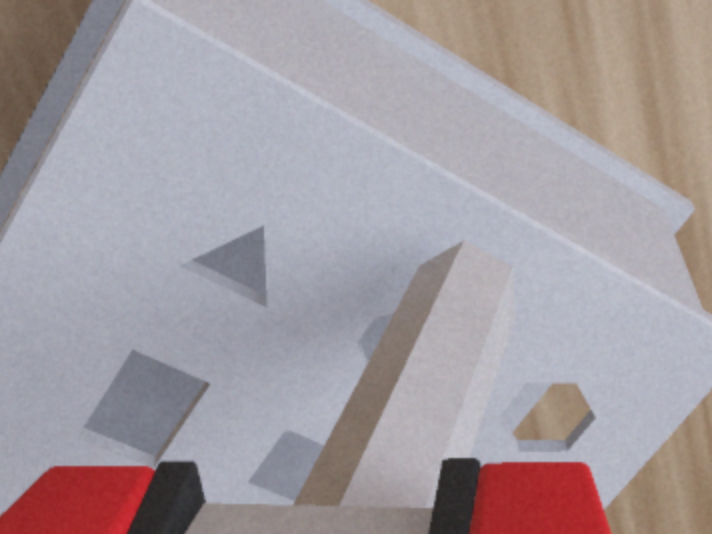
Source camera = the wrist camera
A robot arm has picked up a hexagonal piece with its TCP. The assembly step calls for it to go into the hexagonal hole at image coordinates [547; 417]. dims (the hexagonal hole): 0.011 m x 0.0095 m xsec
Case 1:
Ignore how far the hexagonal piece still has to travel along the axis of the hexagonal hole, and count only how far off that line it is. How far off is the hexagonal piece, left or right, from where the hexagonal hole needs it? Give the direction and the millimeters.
5.6 mm left

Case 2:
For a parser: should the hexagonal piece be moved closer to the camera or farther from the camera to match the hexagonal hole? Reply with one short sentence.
It should be moved farther from the camera.

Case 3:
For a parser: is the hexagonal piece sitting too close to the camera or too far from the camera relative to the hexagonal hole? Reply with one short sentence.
It is too close to the camera.

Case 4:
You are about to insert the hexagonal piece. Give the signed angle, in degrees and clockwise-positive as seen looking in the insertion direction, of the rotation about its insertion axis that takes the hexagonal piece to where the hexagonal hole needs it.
-23°

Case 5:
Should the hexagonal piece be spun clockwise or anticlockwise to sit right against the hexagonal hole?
anticlockwise

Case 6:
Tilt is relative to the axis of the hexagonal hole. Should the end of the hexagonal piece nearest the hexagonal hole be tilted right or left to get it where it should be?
left

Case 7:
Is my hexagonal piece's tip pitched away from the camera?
Yes.

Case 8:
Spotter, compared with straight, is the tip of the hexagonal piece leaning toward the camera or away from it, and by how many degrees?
Away from the camera, 13°

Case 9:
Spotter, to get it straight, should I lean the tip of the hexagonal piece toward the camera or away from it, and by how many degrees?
Toward the camera, 13°
